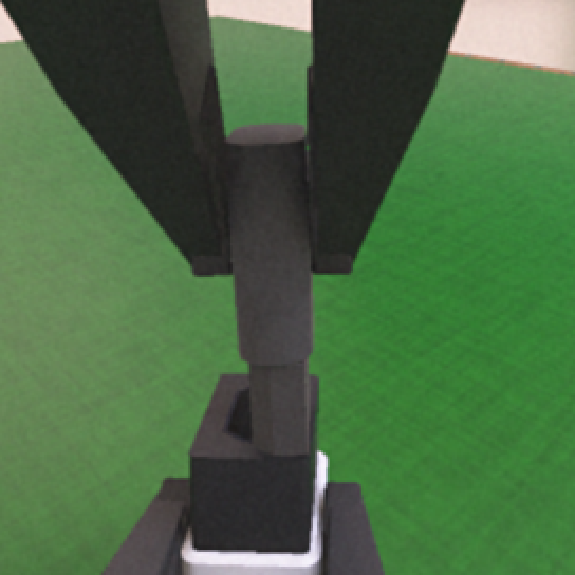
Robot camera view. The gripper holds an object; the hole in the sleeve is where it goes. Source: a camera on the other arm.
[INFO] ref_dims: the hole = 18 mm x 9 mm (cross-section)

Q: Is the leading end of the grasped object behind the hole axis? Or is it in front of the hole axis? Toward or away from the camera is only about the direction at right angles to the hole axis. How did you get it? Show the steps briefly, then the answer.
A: Tip at [283, 423], hole at [260, 410]
Gap along the axis ≈ 0.5 mm
Pushed straight in, it lands at [283, 426]
Its miss has a component of 16.6 px toward the viewer
Scale that way ≈ 3.21 px/mm
Offset = 16.6 / 3.21 = 5.2 mm
So: In front

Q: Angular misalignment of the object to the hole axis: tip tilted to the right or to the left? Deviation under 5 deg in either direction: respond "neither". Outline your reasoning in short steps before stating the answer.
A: Tip at [283, 423]
30 mm back along its center line: [273, 240]
If it were straight, that would be at [282, 238]
The difference has a component of 9.1 px to the left
At about 6.8 px/mm, that's 9.1 / 6.8 = 1.3 mm
Its rear end leans asin(1.3 / 30) = 2° that way, so its tip points to the right
So: neither

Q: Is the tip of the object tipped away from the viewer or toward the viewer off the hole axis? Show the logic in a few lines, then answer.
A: If it were straight, the object would be seen about 60° from end-on
It's seen about 58° from end-on
Its rear end leans 60 - 58 = 2° toward the viewer, so its tip points away from the viewer
So: Away

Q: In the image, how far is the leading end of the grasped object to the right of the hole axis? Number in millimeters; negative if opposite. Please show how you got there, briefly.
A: Tip at [283, 423], hole at [260, 410]
Gap along the axis ≈ 0.5 mm
Pushed straight in, it lands at [283, 426]
Its miss has a component of 22.4 px to the right
Scale that way ≈ 6.26 px/mm
Offset = 22.4 / 6.26 = 3.6 mm
So: +3.6

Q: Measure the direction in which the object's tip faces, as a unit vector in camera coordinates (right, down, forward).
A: [0.03, 0.97, 0.23]
